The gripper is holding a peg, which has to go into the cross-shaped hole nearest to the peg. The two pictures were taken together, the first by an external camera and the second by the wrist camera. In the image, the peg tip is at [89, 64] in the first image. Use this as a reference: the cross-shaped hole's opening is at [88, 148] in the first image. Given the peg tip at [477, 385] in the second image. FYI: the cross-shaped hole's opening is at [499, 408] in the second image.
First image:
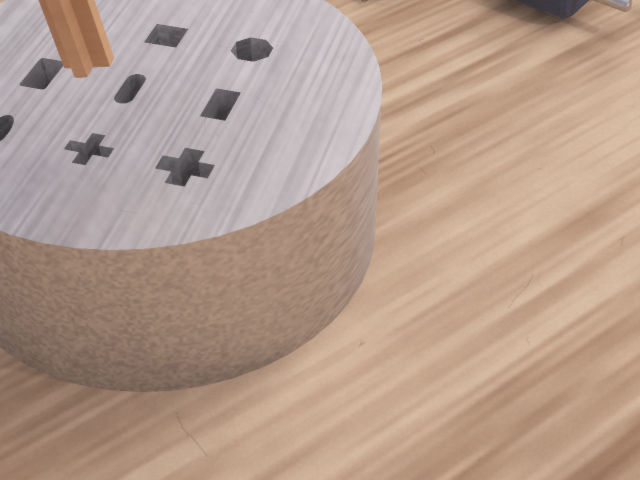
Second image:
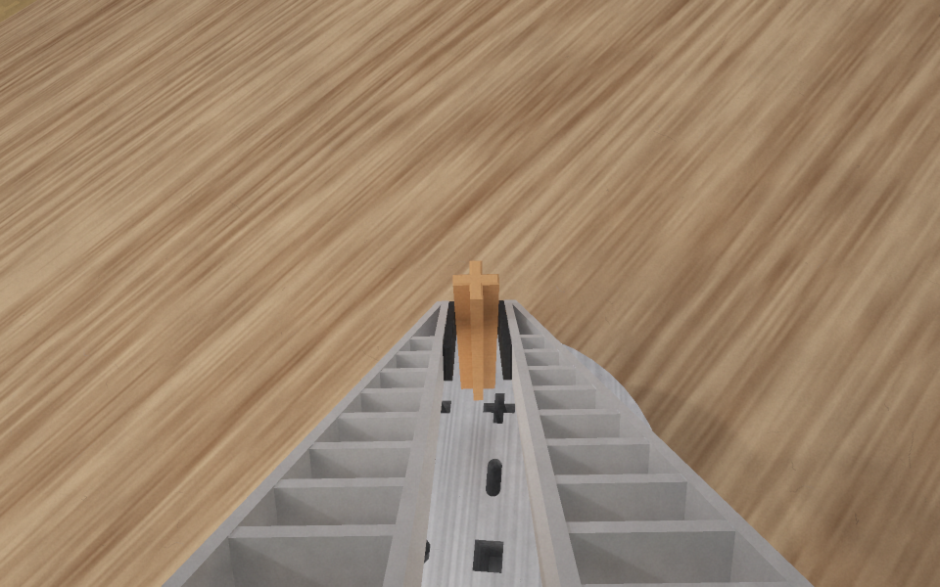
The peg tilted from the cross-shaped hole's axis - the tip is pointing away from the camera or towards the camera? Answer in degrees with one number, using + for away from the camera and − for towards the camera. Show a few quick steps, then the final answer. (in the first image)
If it were straight, the peg would be seen about 56° from end-on
It's seen about 61° from end-on
Its top leans 61 - 56 = 5° away from the camera, so its tip points towards the camera
So: -5
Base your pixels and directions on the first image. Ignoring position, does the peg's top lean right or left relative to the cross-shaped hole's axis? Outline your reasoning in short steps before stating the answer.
Tip at [89, 64]
10 mm back along its center line: [74, 23]
If it were straight, that would be at [81, 23]
The difference has a component of 6.8 px left
At about 5.05 px/mm, that's 6.8 / 5.05 = 1.3 mm
Its top leans asin(1.3 / 10) = 7° that way, so its tip points right
So: left
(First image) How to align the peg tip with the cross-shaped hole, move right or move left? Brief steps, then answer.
Tip at [89, 64], cross-shaped hole at [88, 148]
Gap along the axis ≈ 22.1 mm
Pushed straight in, it lands at [105, 146]
Its miss has a component of 16.6 px right
Scale that way ≈ 4.57 px/mm
Offset = 16.6 / 4.57 = 3.6 mm
So: left
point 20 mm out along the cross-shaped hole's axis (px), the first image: [73, 74]
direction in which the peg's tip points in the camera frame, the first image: [0.16, 0.74, 0.66]
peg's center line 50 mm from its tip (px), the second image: [476, 299]
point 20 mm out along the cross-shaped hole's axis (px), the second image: [490, 383]
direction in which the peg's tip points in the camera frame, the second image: [0.02, 0.53, 0.85]
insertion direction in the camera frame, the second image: [0.18, 0.54, 0.82]
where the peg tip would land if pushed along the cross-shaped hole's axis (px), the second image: [489, 412]
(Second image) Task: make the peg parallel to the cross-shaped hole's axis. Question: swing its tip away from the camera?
no
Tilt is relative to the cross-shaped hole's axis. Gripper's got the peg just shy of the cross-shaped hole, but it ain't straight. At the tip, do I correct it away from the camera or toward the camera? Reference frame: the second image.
Toward
